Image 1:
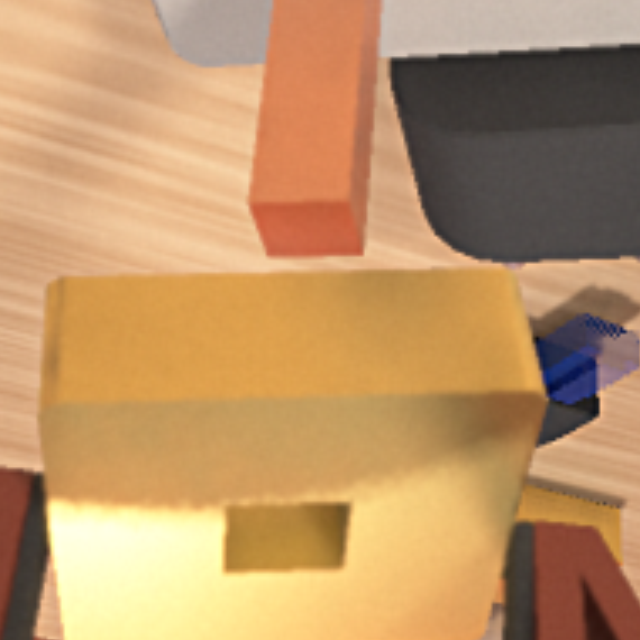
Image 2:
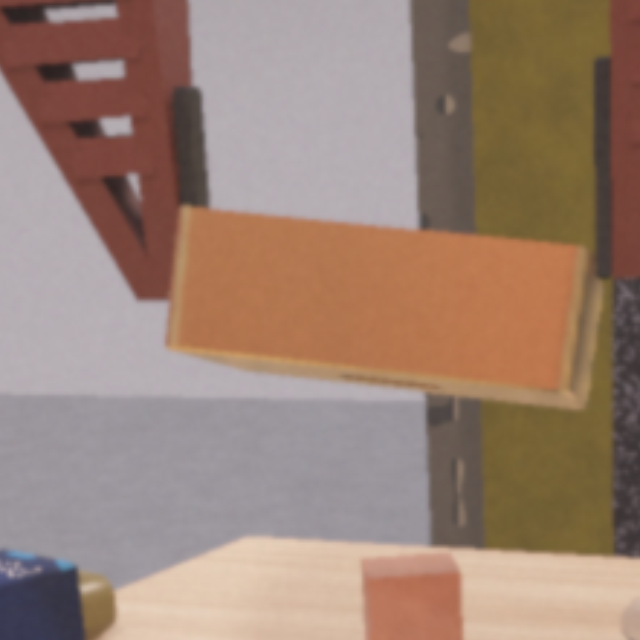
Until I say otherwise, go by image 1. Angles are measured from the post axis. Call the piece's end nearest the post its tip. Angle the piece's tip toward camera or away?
toward

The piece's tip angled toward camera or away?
away

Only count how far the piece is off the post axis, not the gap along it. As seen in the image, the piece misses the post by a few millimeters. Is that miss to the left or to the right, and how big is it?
To the left, 1 mm

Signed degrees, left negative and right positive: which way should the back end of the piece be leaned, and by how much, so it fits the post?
-8°

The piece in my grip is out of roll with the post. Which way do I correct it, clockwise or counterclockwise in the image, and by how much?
Counterclockwise, by 13°.

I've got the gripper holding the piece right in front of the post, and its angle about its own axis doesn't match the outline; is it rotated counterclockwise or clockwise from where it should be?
It's rotated 13° clockwise from where it should be.

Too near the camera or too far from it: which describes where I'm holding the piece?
Too far from it.

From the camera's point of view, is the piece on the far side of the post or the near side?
The far side

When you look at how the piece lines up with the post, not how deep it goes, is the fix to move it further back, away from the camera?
No
